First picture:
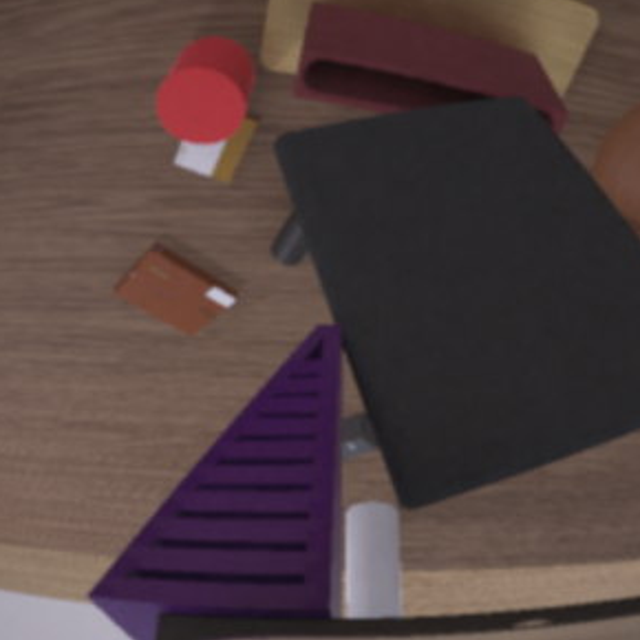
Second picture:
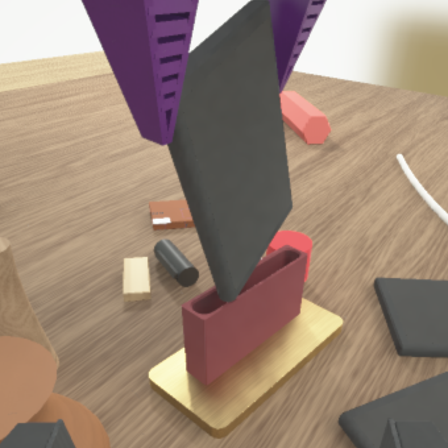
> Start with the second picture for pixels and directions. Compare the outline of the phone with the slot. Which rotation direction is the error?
Counterclockwise
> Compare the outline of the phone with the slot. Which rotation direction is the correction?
Clockwise
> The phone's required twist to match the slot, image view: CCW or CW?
CW
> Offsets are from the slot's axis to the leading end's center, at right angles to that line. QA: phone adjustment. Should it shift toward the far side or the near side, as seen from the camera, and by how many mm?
Near side, 8.0 mm
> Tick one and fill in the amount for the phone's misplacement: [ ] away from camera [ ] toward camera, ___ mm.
Away from camera, 8.0 mm
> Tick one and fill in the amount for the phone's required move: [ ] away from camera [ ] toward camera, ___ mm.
Toward camera, 8.0 mm
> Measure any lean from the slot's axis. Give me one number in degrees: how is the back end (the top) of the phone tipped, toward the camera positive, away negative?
+14°
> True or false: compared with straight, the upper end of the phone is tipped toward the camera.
True
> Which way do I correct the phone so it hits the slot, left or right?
left
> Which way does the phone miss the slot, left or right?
right
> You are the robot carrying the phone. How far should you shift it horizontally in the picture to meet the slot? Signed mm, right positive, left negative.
-3.4 mm
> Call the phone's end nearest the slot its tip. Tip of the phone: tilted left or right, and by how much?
Right by 11°
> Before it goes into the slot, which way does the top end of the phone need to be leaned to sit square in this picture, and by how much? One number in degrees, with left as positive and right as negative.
-11°
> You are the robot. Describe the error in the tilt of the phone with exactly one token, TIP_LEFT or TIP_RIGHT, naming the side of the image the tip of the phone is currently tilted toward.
TIP_RIGHT
